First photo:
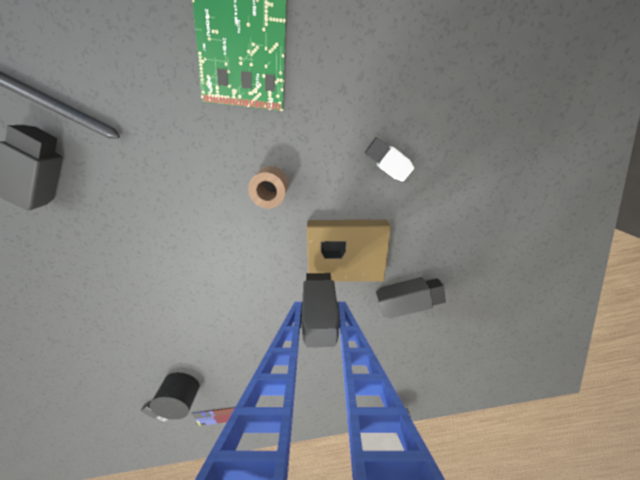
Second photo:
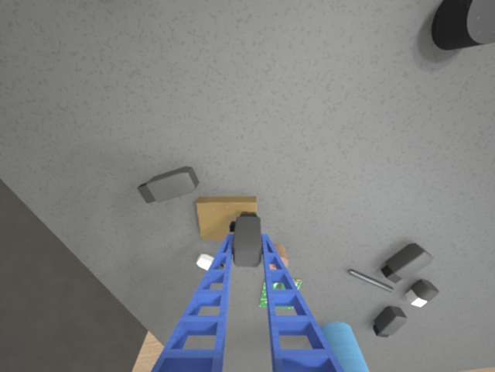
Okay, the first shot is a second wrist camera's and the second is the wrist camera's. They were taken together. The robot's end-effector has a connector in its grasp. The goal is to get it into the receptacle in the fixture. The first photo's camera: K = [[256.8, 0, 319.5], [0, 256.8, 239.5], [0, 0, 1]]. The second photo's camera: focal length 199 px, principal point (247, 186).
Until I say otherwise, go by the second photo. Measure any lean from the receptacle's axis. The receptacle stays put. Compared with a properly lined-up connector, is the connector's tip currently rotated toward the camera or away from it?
The tip is rotated 2° away from the camera.

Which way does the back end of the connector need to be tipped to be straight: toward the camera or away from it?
The back end needs to be tipped away from the camera.

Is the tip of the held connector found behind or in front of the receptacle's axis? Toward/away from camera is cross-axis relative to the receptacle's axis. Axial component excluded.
in front

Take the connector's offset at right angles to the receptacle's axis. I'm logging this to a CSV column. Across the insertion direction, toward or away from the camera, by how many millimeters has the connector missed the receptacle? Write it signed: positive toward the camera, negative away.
20
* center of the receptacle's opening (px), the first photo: (333, 250)
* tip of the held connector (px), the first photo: (318, 280)
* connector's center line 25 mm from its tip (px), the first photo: (319, 303)
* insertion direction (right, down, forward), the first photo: [0.00, -0.45, 0.89]
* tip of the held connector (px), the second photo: (248, 217)
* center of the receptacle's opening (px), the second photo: (238, 226)
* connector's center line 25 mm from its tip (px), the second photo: (247, 234)
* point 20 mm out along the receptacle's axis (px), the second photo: (237, 239)
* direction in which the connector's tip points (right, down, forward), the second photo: [0.03, -0.42, 0.91]
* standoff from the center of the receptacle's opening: 11 mm
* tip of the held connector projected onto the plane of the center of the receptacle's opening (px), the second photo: (248, 211)
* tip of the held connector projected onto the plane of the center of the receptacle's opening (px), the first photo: (318, 271)

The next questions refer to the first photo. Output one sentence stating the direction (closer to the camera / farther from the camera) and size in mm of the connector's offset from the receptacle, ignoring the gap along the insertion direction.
The connector is 19 mm farther from the camera.

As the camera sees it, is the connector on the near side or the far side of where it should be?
the far side
